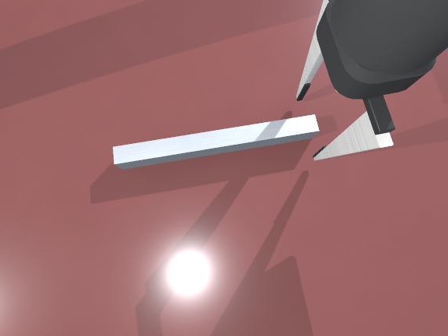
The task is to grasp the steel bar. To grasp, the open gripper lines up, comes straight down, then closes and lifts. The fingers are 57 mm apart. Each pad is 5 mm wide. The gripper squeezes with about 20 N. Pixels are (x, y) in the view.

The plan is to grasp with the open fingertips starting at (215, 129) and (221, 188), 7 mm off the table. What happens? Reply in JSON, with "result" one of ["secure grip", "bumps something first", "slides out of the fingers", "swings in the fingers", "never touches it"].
{"result": "secure grip"}
